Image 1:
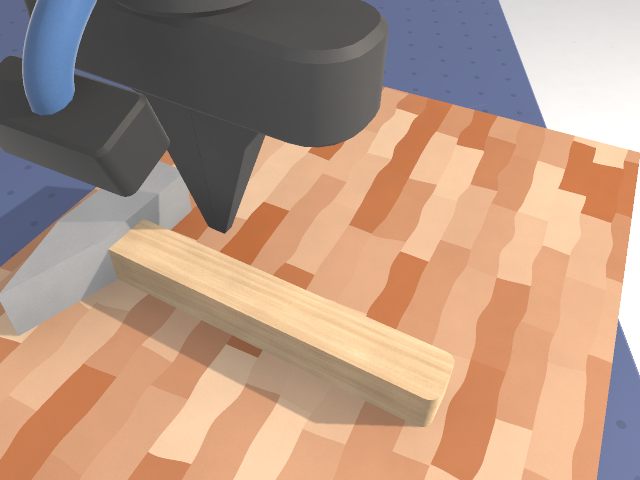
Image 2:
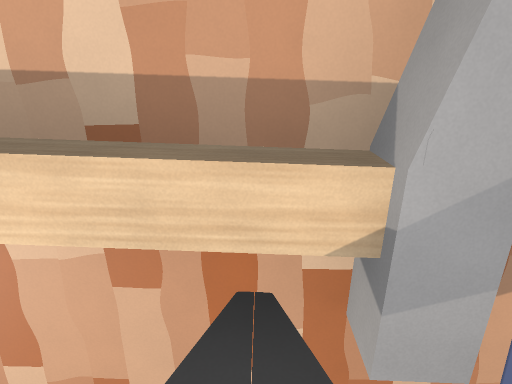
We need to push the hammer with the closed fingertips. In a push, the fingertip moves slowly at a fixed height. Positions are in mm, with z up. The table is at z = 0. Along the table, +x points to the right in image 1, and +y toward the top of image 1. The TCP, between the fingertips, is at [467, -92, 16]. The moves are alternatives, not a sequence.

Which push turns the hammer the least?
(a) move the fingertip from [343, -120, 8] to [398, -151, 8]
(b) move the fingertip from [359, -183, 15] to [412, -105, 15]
(b)

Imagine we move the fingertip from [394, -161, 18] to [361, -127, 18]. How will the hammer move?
It slides, and turns clockwise by about 30° (seen from above).

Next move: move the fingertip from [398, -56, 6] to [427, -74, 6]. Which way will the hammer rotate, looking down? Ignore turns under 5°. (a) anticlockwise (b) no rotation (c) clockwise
c

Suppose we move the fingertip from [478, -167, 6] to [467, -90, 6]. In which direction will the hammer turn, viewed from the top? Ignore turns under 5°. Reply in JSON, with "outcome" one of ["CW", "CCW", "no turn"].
{"outcome": "CCW"}

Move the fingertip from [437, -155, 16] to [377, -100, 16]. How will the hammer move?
It slides, and turns clockwise by about 45° (seen from above).

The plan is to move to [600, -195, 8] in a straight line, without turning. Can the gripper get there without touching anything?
No.

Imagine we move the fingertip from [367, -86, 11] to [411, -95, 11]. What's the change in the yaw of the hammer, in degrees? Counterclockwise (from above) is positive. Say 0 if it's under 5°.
0

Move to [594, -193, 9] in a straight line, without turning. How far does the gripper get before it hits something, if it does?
About 88 mm

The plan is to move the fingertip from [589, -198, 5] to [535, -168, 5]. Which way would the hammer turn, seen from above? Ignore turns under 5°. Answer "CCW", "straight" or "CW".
straight

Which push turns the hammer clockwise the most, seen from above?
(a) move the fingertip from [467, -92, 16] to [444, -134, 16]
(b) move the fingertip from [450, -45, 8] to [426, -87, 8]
(a)
